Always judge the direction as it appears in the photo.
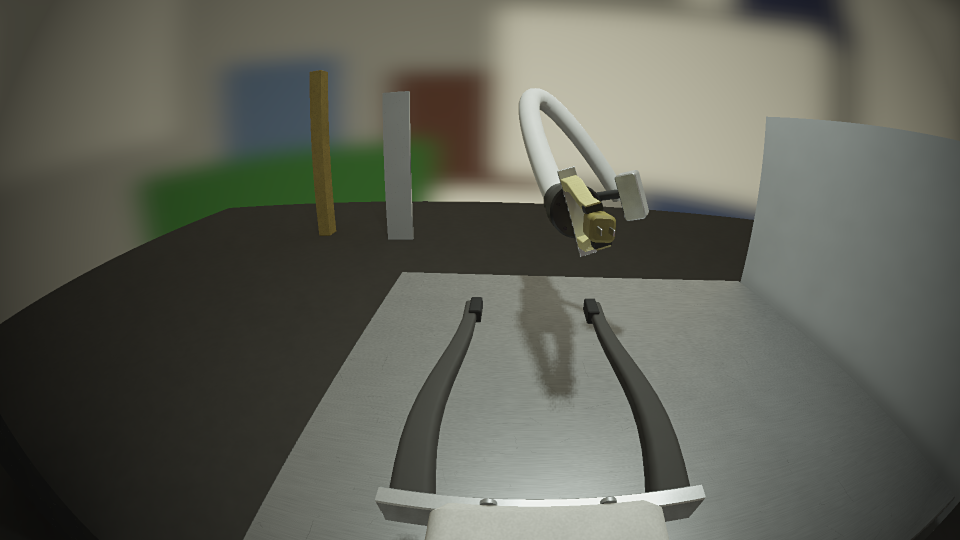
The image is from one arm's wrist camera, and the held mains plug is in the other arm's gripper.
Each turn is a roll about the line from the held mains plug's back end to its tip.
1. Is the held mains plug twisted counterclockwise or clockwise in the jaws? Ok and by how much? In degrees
19 degrees clockwise
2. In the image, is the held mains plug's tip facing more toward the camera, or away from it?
Toward
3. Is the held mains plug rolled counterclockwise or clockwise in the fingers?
Clockwise
